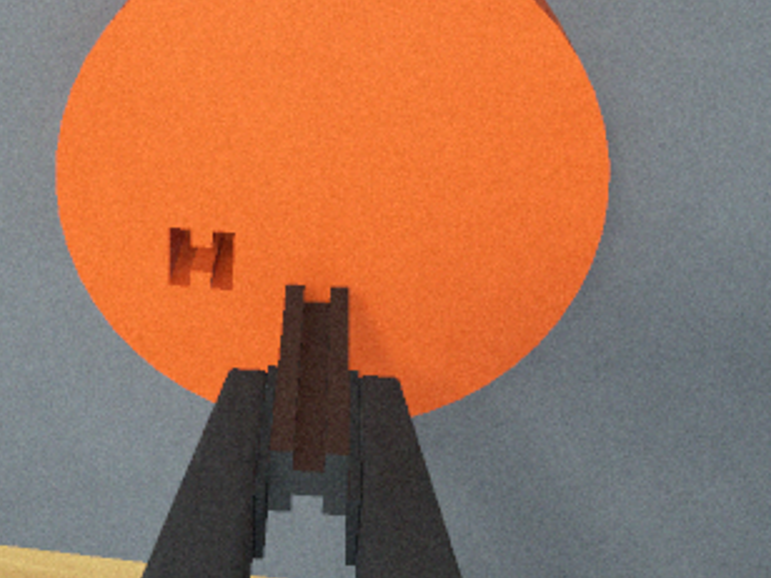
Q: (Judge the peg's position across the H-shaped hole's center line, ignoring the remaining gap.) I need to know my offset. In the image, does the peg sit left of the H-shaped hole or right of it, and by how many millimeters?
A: Right of it, 19.2 mm
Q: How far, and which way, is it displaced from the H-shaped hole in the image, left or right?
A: 19.2 mm right
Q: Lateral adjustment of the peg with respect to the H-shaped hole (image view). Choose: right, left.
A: Left
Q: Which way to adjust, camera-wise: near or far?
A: Near.
